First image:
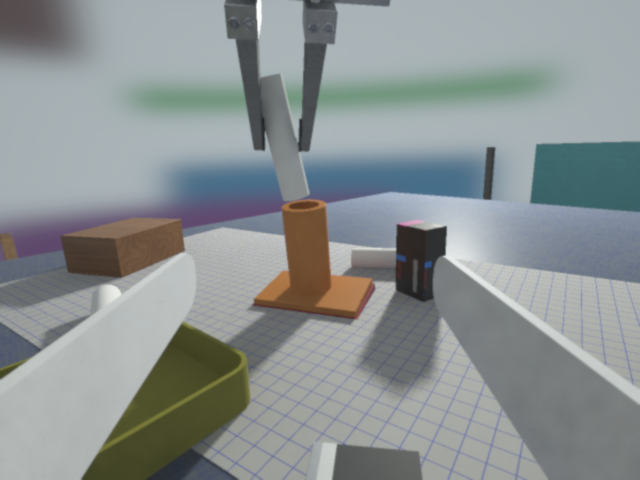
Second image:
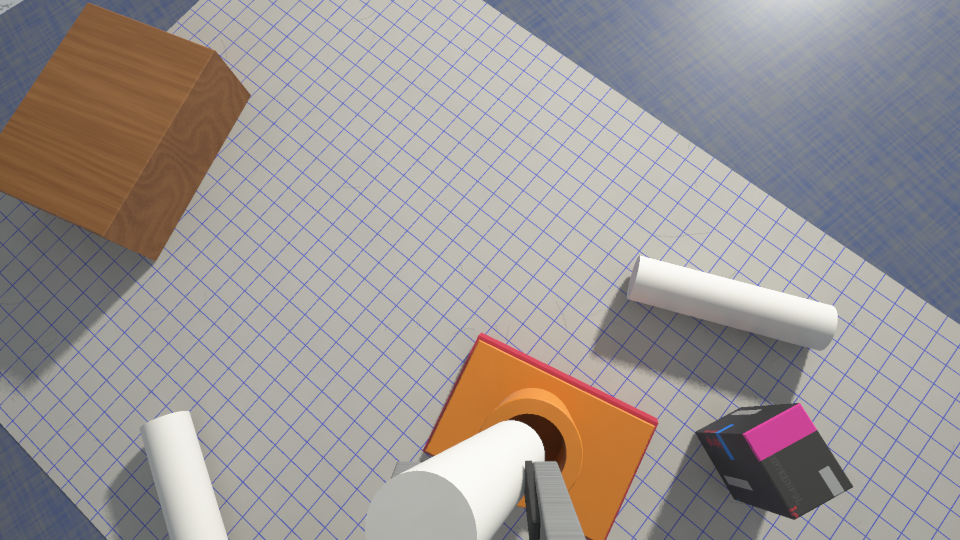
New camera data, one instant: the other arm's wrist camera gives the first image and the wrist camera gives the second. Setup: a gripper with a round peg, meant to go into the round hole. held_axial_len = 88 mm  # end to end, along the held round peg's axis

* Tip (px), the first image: [296, 196]
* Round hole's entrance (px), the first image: [303, 205]
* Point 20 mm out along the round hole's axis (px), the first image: [301, 180]
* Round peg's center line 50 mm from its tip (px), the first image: [280, 131]
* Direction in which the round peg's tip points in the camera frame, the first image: [0.21, 0.91, 0.36]
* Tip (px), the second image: [511, 454]
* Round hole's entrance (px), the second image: [528, 452]
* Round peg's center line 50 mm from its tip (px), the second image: [472, 487]
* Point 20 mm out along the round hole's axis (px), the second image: [527, 462]
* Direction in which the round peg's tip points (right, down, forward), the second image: [0.24, 0.14, 0.96]
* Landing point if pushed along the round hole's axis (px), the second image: [512, 450]
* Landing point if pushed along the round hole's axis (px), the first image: [297, 205]
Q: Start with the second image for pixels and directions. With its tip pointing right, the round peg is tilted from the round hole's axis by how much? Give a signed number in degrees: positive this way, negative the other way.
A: 7.9
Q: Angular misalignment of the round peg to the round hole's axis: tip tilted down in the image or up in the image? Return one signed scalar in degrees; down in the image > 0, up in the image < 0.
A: -0.5
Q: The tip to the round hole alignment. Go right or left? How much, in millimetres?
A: Right, 5.2 mm
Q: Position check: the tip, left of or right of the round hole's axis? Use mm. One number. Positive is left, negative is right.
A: 5.2
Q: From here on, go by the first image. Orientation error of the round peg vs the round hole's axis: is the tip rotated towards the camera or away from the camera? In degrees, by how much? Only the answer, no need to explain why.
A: Away, 0.7 deg
